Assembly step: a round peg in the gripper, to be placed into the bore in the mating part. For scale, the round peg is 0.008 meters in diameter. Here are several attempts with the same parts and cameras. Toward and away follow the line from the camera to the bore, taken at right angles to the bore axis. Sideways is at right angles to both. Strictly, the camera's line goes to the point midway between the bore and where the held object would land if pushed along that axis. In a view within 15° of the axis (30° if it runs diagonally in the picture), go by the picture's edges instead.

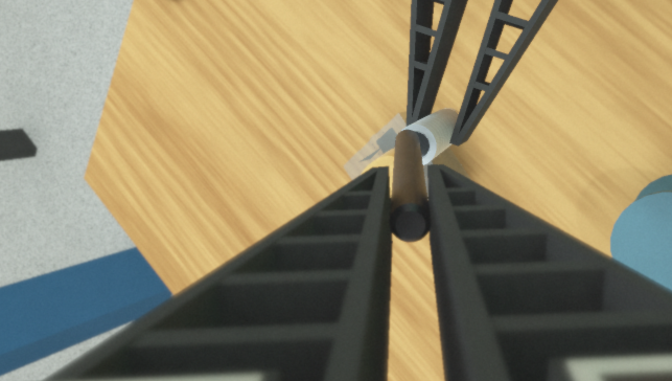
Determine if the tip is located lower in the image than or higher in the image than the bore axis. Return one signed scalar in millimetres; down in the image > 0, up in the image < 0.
-2.9

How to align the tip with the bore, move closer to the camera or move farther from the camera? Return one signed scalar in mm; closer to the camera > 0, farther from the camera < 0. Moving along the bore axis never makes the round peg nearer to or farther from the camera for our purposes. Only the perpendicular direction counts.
1.4
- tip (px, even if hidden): [407, 140]
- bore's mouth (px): [416, 145]
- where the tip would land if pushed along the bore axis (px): [408, 140]
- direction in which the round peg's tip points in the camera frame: [-0.04, -0.32, 0.95]

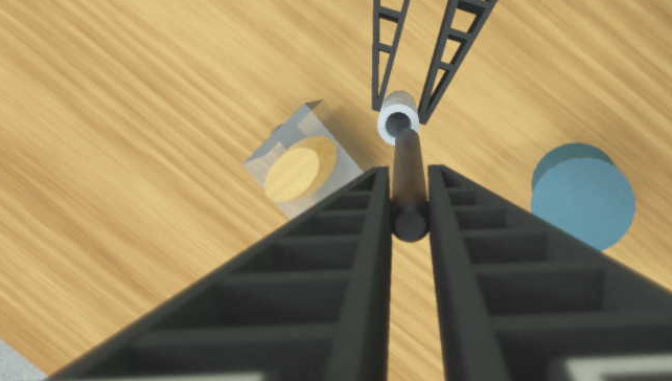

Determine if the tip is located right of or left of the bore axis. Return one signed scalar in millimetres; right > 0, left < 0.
2.9

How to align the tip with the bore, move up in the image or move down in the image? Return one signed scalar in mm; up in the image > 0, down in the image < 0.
4.0
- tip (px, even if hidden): [407, 139]
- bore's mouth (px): [398, 125]
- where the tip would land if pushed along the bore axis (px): [407, 137]
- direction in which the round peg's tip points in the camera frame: [-0.04, -0.33, 0.94]

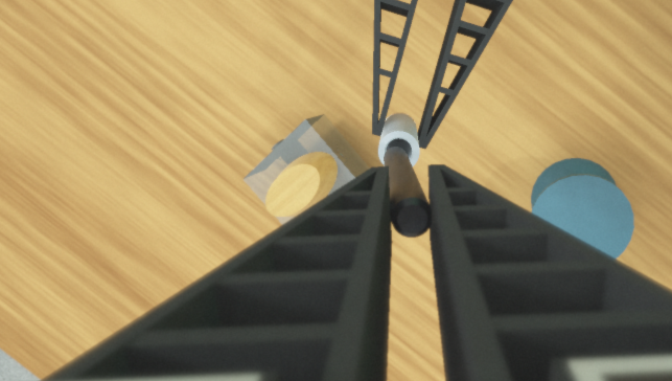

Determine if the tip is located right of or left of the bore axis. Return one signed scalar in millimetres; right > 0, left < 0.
-1.1

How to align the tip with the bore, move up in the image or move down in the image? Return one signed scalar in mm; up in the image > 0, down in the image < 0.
1.5
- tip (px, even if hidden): [395, 158]
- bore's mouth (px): [399, 151]
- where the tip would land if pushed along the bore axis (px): [395, 156]
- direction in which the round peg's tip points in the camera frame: [-0.09, -0.24, 0.97]

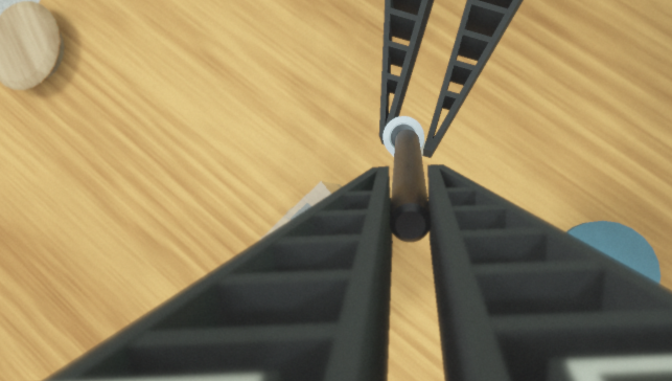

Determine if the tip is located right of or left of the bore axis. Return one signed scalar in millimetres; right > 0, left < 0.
1.4

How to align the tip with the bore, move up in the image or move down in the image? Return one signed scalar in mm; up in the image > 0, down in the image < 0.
1.7
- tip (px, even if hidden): [407, 140]
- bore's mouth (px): [403, 137]
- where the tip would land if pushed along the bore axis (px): [407, 141]
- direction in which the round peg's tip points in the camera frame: [-0.04, -0.32, 0.95]

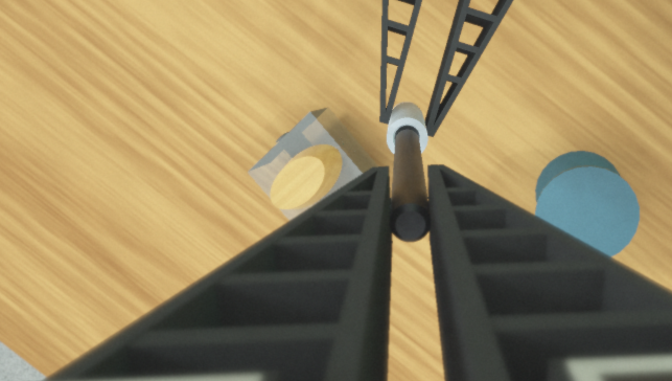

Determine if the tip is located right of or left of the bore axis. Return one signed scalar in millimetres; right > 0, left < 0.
0.0

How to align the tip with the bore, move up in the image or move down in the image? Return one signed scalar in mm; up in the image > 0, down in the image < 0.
0.0
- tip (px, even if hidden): [407, 140]
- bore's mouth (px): [407, 138]
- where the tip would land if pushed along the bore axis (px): [407, 138]
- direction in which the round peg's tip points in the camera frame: [-0.04, -0.32, 0.95]

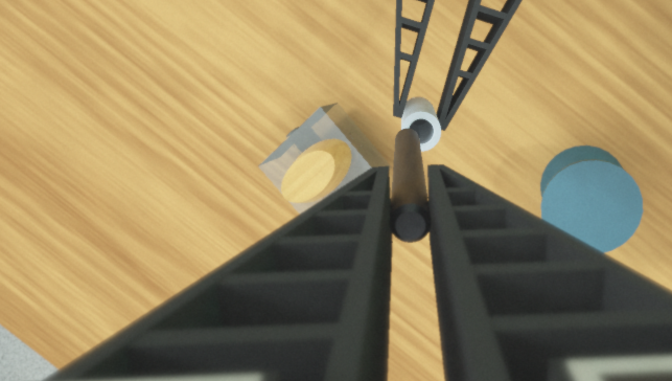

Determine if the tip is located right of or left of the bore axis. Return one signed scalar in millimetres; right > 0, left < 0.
-5.0

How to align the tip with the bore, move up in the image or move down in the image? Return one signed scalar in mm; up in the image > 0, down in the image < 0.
0.5
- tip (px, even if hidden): [407, 139]
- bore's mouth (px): [421, 131]
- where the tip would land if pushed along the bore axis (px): [407, 133]
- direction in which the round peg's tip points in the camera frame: [-0.04, -0.33, 0.94]

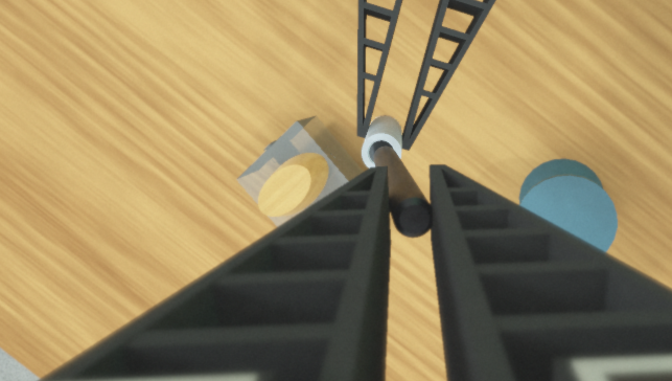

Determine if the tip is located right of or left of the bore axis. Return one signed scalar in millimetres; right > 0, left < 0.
1.6

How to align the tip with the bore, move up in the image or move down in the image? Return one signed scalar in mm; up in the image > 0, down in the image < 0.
-0.6
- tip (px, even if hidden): [385, 157]
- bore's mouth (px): [381, 153]
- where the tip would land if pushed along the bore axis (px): [386, 151]
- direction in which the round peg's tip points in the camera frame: [-0.14, -0.24, 0.96]

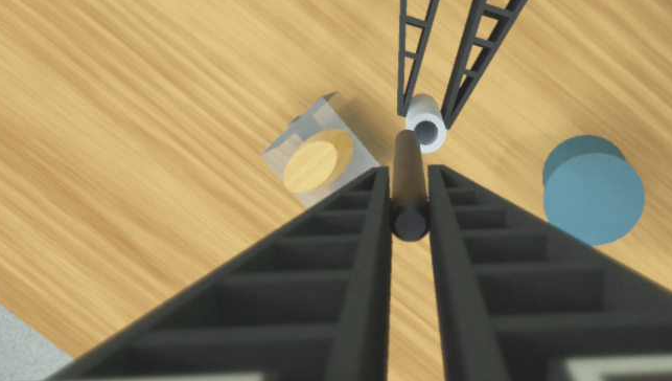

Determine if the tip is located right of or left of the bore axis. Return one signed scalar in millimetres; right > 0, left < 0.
-6.7

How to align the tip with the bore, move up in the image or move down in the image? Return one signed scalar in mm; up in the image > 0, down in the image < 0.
-0.1
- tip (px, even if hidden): [407, 140]
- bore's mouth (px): [426, 133]
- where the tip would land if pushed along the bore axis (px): [407, 133]
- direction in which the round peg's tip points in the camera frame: [-0.04, -0.32, 0.95]
